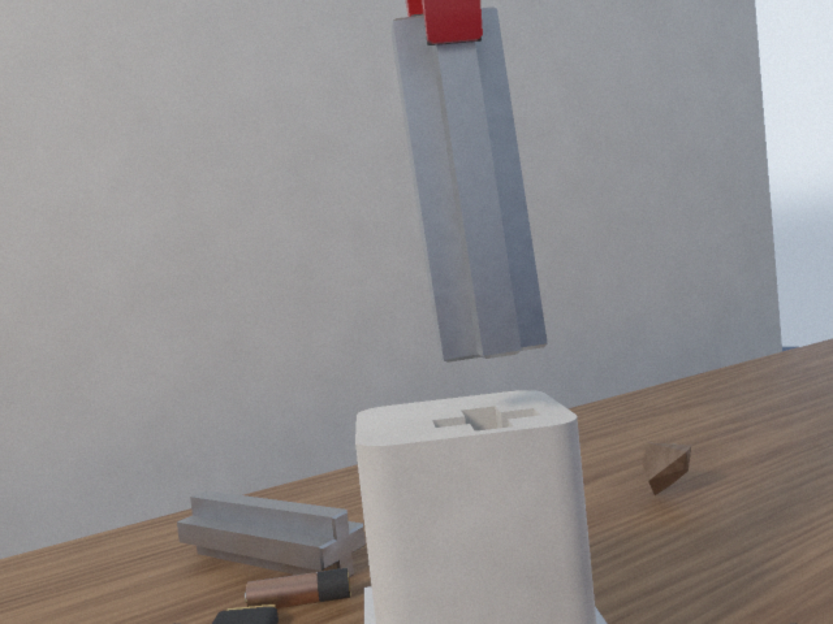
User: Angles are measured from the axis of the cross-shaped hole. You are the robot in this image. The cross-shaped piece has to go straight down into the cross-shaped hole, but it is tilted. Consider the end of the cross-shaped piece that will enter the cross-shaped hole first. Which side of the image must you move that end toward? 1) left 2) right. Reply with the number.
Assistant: 1
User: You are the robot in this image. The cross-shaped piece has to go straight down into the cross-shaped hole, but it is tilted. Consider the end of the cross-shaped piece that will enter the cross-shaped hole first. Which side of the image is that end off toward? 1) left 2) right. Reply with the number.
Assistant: 2
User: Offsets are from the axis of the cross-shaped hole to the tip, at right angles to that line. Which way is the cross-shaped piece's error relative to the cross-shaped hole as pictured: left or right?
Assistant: Right
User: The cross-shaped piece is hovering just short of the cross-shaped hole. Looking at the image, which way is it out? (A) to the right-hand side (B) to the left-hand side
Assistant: A
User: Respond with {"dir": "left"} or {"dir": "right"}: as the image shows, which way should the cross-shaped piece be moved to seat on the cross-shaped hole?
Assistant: {"dir": "left"}
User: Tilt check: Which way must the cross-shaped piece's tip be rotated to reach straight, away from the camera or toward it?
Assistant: The tip must be rotated 4° away from the camera.
